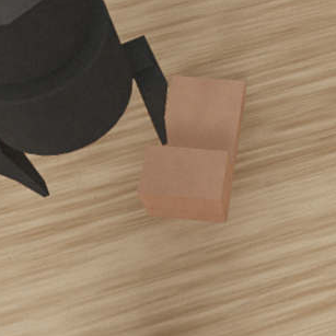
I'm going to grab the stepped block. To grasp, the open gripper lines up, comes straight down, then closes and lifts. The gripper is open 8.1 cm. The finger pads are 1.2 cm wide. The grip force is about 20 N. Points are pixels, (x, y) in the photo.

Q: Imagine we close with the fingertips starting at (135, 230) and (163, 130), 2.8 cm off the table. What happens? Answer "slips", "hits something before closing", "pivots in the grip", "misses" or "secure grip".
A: secure grip
